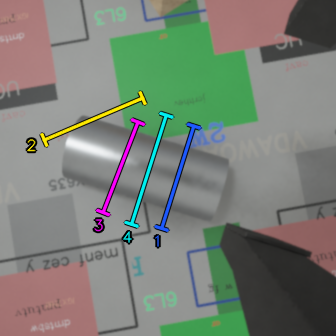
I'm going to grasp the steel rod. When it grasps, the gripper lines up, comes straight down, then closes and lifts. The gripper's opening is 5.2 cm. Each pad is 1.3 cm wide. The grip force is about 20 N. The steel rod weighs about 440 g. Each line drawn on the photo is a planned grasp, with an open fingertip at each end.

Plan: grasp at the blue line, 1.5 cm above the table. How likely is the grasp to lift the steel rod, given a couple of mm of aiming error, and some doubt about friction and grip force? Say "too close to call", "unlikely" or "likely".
likely
